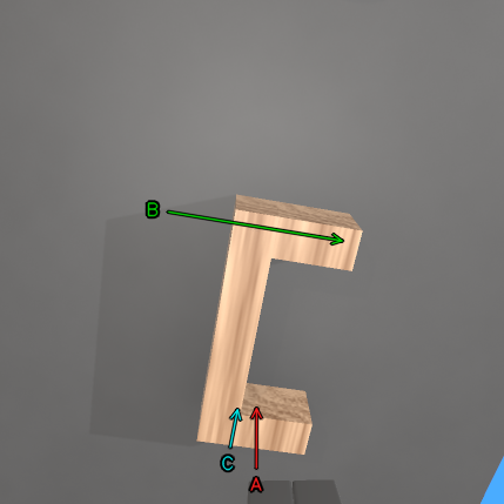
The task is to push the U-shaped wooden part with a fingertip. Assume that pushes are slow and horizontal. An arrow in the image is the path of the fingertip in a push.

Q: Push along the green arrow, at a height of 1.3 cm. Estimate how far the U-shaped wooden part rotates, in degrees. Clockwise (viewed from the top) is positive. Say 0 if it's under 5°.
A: 37

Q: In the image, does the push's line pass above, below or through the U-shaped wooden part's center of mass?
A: Above it

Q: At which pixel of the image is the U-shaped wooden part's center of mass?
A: [256, 327]

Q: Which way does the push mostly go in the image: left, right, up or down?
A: right
